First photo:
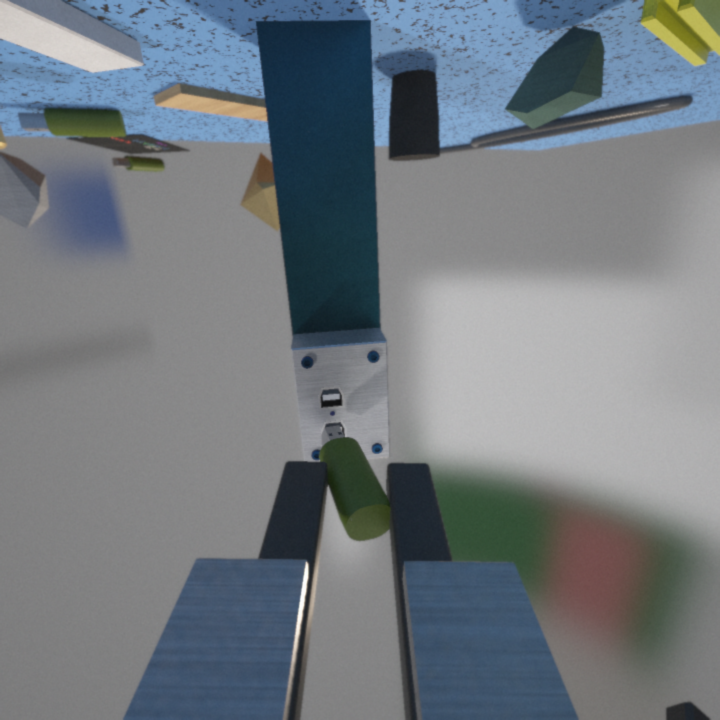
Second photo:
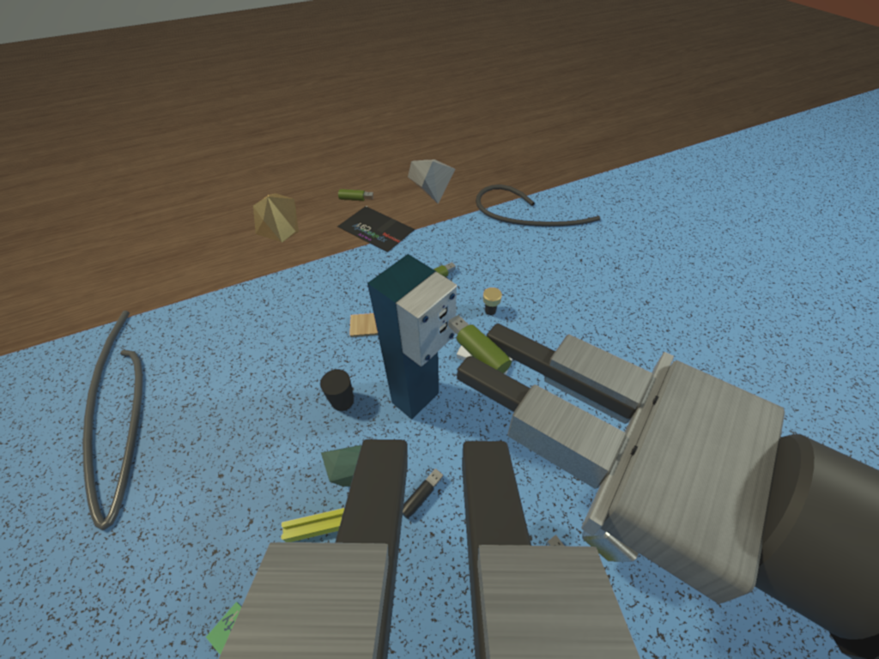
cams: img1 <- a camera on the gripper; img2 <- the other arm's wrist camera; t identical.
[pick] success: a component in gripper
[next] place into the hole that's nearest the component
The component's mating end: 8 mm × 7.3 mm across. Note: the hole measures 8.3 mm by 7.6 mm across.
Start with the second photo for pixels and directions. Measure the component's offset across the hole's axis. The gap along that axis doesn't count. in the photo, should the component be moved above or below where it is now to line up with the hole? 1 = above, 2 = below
1
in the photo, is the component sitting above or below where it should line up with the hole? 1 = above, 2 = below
2
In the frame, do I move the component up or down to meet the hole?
up
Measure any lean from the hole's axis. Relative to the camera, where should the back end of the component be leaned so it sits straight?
Away from the camera
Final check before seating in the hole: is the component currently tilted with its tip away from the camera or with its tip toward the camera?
It is tilted with its tip 7° away from the camera.
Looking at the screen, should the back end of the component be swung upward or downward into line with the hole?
upward
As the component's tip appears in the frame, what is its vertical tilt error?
Tip tilted up
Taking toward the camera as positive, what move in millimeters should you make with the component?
3 mm
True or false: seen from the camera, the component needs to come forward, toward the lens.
True
